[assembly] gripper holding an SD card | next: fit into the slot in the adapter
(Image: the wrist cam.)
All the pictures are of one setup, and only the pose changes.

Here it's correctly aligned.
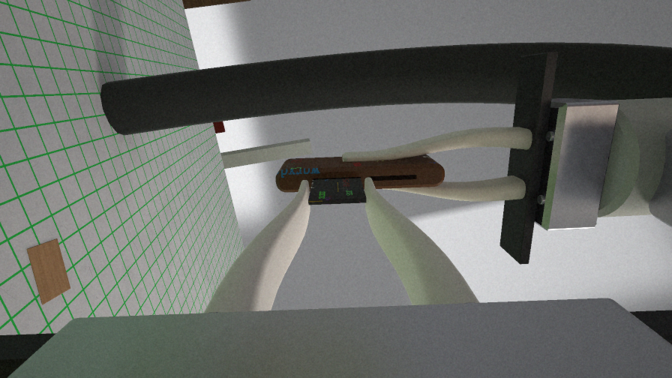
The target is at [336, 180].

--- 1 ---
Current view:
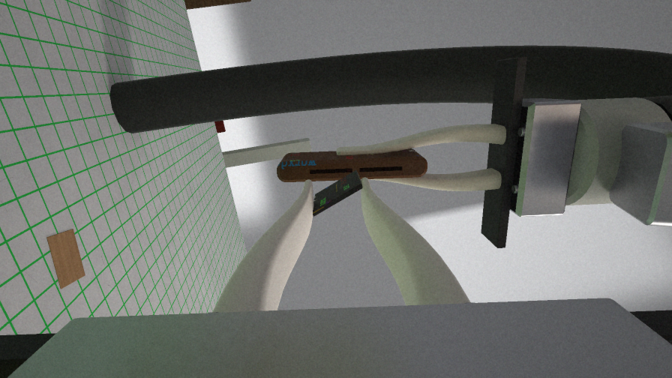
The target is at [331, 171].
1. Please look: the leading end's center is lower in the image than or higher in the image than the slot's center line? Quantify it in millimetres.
1 mm lower
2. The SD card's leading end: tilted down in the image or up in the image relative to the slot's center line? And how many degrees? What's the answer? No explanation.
4 degrees down
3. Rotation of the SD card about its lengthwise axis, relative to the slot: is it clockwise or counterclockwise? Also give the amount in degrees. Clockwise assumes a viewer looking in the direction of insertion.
29 degrees counterclockwise
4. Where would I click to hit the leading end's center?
[336, 183]
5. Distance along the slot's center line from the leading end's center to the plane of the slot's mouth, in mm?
Hard to tell from nearly end-on: roughly 12 to 33 mm. A side view would settle it.

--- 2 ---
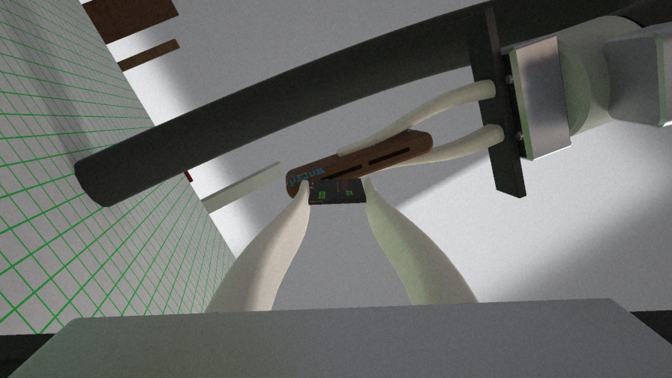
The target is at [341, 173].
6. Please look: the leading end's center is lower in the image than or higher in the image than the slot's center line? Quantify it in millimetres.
1 mm lower
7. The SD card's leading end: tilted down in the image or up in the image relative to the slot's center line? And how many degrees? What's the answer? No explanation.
3 degrees up
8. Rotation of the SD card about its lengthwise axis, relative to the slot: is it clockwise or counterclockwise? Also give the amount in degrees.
16 degrees clockwise
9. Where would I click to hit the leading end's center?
[336, 180]
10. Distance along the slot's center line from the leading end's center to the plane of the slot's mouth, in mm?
Hard to tell from nearly end-on: roughly 5 to 25 mm. A side view would settle it.

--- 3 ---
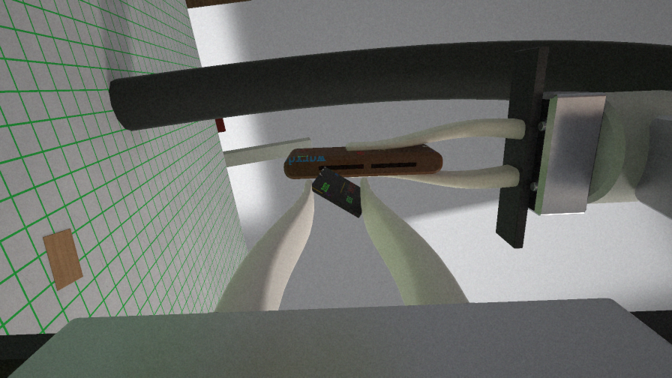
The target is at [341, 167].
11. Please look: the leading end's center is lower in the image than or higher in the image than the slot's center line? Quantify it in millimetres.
3 mm lower
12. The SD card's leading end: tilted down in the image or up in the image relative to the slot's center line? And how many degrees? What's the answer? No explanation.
1 degree up
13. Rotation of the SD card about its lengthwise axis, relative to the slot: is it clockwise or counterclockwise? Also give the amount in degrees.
32 degrees clockwise
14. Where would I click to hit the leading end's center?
[344, 180]
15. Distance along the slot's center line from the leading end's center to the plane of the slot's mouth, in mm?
Hard to tell from nearly end-on: roughly 4 to 23 mm. A side view would settle it.

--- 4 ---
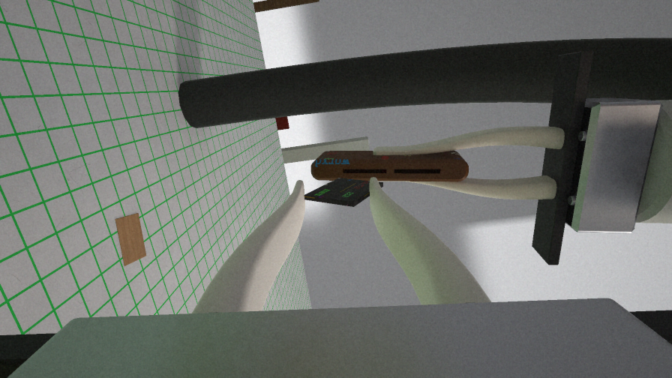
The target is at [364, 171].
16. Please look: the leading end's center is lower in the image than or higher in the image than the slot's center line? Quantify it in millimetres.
0 mm
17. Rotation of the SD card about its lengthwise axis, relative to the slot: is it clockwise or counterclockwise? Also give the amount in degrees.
0 degrees
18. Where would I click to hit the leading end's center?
[360, 182]
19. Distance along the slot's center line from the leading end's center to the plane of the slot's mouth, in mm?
Hard to tell from nearly end-on: roughly 11 to 31 mm. A side view would settle it.

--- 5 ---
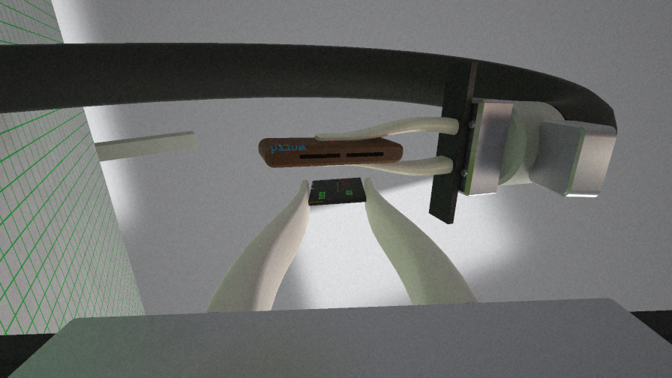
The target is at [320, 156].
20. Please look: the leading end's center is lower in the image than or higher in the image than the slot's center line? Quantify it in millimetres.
6 mm lower
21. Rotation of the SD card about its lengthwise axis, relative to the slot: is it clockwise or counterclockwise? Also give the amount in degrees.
6 degrees counterclockwise
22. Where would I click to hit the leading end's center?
[336, 180]
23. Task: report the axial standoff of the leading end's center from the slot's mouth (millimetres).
29

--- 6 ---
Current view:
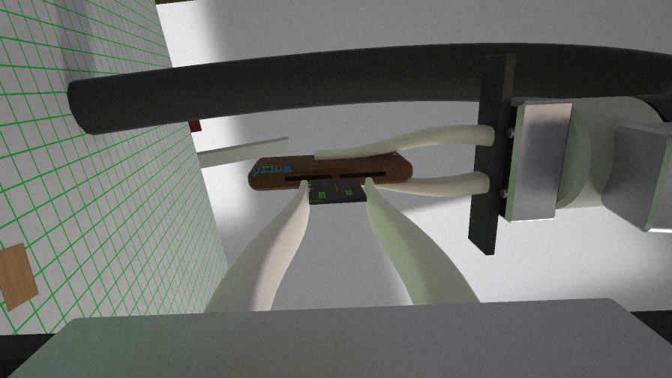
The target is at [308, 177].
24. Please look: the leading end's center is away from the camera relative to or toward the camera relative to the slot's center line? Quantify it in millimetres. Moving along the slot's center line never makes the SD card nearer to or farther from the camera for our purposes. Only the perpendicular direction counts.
2 mm away
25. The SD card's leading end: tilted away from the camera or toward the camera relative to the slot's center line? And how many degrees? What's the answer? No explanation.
2 degrees away
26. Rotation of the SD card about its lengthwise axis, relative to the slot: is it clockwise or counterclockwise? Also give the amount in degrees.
0 degrees
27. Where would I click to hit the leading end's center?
[333, 182]
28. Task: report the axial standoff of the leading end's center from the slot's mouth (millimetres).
6

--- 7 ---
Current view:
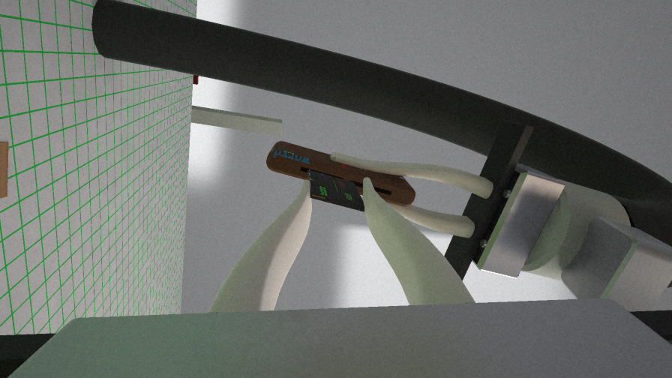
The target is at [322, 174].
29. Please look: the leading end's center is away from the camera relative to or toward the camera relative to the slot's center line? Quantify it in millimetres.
3 mm toward
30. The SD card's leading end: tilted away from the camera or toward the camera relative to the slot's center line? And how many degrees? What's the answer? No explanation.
3 degrees toward
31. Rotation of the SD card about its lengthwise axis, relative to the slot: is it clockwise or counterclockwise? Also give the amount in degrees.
1 degree clockwise
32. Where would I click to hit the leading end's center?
[330, 177]
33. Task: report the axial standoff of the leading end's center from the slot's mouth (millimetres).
17
